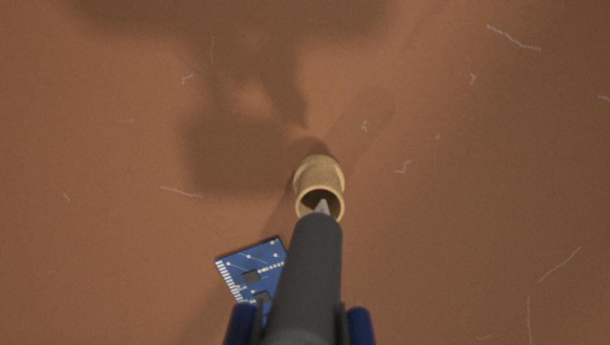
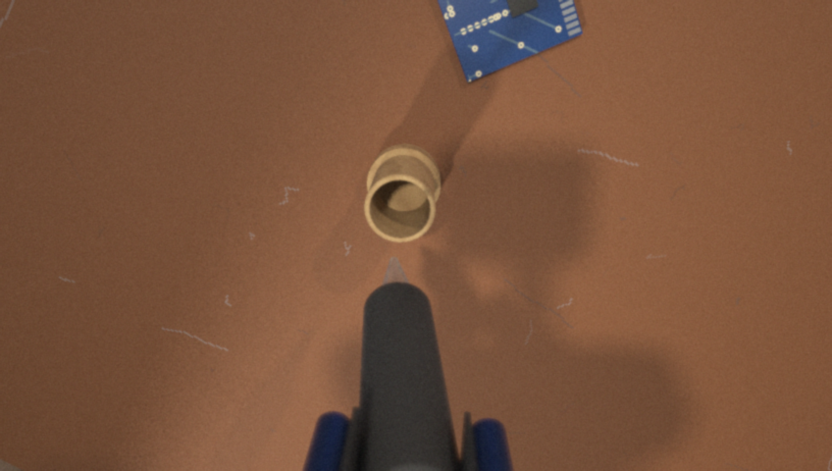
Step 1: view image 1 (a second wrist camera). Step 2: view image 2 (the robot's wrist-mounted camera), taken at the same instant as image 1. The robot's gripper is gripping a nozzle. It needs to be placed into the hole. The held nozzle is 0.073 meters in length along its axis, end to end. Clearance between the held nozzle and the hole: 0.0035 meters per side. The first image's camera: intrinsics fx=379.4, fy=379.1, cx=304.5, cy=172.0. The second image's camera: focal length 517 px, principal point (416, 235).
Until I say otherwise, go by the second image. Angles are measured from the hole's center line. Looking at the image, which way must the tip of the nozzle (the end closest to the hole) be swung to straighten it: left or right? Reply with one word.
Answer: right
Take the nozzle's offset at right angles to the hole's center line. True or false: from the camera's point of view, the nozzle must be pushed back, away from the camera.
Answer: False
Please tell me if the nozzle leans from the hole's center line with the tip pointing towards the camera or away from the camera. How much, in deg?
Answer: 1.2° towards
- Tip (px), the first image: (323, 201)
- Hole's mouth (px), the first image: (319, 208)
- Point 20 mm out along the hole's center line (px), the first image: (320, 233)
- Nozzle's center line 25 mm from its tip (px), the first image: (317, 234)
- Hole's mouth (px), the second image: (399, 209)
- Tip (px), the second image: (393, 260)
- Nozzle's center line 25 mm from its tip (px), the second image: (397, 311)
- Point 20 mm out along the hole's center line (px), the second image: (395, 235)
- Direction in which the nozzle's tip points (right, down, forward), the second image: [-0.07, -0.39, 0.92]
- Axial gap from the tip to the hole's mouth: 14 mm
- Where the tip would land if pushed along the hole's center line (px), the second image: (396, 240)
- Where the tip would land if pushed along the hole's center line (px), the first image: (322, 186)
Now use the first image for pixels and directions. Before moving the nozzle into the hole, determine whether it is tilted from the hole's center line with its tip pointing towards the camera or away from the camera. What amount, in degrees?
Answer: 2.3° away
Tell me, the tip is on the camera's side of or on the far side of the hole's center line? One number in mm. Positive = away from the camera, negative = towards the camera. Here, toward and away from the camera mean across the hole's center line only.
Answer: -9
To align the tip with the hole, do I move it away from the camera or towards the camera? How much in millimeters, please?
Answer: 9 mm away
